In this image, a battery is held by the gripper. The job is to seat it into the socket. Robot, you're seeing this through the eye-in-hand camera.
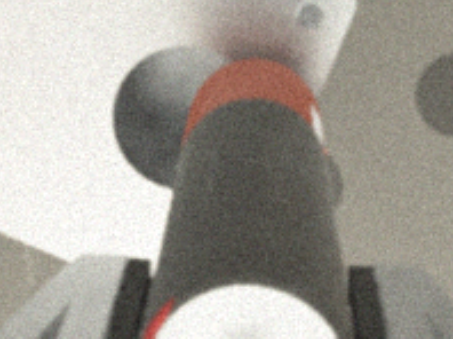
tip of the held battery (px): [254, 123]
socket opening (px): [184, 118]
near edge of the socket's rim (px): [194, 46]
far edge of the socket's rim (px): [175, 190]
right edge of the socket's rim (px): [257, 128]
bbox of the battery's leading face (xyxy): [188, 58, 320, 188]
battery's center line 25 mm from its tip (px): [252, 193]
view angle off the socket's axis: 18.2°
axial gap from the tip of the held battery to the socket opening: 1.8 mm
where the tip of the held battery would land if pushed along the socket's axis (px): [254, 119]
